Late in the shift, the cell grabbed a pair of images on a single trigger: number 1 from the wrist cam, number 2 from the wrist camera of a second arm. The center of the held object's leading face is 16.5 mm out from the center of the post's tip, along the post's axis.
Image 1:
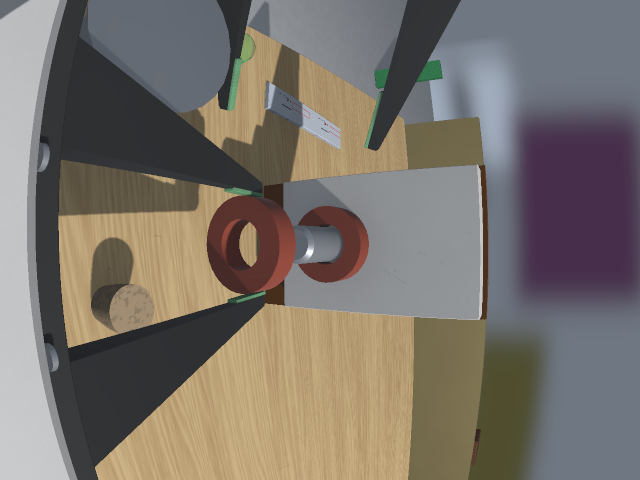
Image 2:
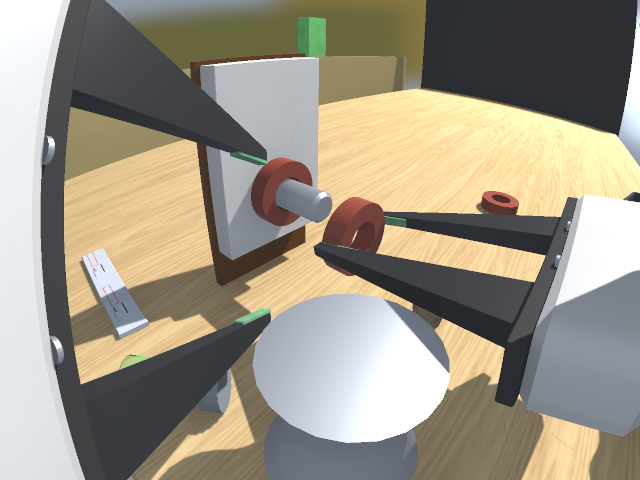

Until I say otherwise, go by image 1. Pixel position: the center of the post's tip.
[295, 244]
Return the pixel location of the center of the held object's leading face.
[257, 244]
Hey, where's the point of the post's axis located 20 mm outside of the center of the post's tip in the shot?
[267, 244]
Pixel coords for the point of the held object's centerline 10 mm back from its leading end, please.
[241, 244]
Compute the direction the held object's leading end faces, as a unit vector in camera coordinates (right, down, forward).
[0.51, -0.03, 0.86]
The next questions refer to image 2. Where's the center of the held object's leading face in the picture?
[346, 232]
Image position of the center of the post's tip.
[323, 208]
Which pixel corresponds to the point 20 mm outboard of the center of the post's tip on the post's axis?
[352, 220]
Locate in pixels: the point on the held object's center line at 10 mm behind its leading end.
[361, 239]
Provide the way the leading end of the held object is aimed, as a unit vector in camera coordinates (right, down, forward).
[-0.74, -0.35, 0.57]
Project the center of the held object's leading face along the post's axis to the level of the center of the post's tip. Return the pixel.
[323, 222]
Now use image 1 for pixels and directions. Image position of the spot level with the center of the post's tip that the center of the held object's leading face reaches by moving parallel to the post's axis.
[280, 243]
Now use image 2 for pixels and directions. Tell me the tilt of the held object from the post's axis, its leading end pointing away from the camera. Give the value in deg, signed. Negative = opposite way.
-1
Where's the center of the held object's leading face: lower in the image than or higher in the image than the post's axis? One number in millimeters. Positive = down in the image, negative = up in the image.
7.2
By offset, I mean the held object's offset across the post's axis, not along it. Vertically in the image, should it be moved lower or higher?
Higher
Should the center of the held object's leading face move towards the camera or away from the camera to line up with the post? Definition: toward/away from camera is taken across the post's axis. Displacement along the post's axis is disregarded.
towards
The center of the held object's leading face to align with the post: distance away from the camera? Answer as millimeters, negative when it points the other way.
-4.4
